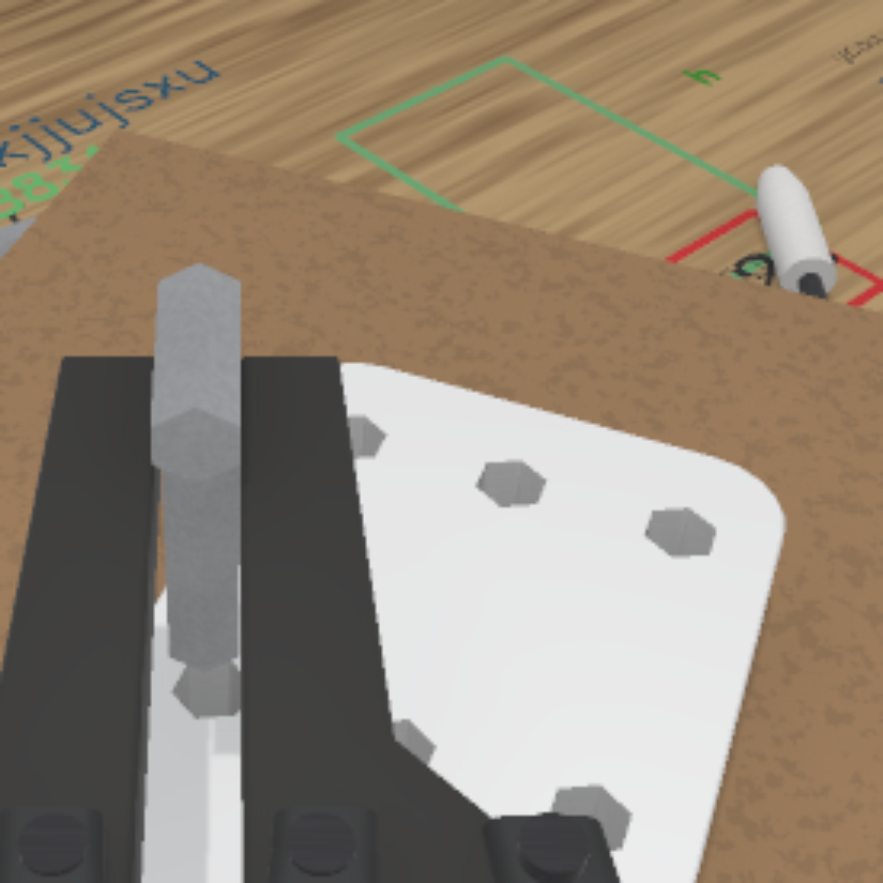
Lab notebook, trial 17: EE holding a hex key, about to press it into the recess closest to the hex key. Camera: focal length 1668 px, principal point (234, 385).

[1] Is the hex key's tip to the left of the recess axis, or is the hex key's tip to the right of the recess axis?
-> left
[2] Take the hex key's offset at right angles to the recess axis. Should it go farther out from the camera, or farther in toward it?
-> Farther in toward the camera, 1.3 mm.
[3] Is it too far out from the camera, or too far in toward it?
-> Too far out from the camera, 1.3 mm.
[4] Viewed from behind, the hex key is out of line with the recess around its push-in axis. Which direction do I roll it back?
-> Clockwise
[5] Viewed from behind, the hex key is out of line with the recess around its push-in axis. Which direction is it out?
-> Counterclockwise
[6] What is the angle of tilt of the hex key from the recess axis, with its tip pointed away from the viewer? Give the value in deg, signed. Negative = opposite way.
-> 0
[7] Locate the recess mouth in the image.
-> (212, 688)
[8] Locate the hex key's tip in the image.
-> (204, 644)
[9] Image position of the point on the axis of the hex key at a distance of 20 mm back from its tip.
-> (202, 507)
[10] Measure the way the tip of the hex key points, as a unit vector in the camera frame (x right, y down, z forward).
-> [0.00, 0.75, 0.66]
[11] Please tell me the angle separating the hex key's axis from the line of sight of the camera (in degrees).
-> 40
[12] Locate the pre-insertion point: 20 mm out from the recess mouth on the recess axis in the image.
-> (210, 557)
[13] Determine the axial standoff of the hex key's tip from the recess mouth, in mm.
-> 5.6
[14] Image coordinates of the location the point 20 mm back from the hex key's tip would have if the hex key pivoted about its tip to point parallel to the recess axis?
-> (202, 507)
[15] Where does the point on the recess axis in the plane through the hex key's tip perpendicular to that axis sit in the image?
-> (211, 653)
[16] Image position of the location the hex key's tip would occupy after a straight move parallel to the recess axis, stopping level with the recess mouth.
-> (205, 678)
